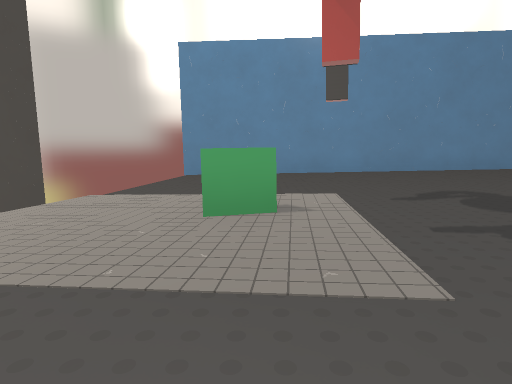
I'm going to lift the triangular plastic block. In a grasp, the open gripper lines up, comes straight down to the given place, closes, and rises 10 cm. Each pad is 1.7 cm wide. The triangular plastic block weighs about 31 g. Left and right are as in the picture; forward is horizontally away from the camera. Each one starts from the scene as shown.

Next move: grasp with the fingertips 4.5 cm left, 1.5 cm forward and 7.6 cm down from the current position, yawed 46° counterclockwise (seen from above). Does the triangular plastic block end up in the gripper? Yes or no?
Yes

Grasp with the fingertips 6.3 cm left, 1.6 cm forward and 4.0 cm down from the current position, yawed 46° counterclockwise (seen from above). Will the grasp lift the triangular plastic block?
Yes

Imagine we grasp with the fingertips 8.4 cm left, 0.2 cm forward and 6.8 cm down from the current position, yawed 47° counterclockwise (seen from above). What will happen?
It's held firmly, and lifts cleanly.

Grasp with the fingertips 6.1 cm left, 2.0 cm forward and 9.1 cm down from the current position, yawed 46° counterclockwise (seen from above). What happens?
A finger hits the table on the way in.

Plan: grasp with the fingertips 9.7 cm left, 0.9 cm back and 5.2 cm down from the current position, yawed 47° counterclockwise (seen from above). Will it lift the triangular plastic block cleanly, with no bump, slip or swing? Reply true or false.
false

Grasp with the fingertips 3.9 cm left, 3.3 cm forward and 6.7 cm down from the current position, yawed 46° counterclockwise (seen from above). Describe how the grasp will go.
The fingers miss it, and close on air.

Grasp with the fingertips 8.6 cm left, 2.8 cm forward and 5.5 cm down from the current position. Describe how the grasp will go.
It's held firmly, and lifts cleanly.

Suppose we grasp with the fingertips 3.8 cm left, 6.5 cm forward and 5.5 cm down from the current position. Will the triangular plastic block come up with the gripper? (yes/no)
no

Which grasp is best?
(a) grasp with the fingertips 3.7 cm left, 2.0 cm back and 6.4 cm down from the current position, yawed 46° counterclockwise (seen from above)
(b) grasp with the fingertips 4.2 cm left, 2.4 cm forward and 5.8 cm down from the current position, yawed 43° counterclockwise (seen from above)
(b)
